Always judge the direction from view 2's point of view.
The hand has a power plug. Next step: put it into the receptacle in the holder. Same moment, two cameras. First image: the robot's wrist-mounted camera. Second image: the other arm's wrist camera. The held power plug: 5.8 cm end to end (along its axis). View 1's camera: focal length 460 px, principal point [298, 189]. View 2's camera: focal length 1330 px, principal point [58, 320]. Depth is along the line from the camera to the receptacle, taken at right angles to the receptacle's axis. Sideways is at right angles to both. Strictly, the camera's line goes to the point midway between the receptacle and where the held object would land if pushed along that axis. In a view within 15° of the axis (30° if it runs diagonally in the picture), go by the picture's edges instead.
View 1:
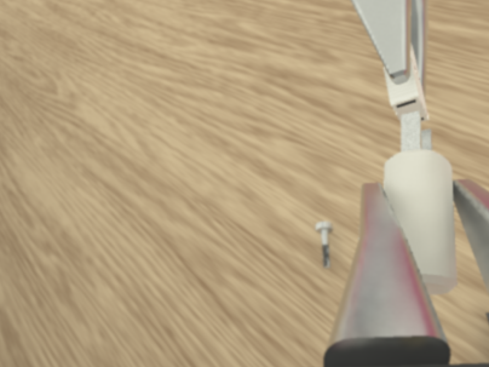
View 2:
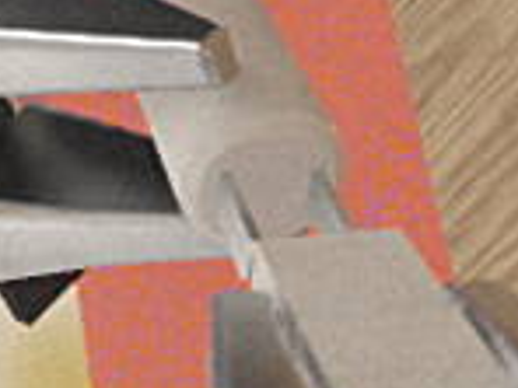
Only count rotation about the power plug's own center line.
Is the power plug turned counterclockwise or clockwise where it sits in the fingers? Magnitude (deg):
Clockwise, 29 degrees
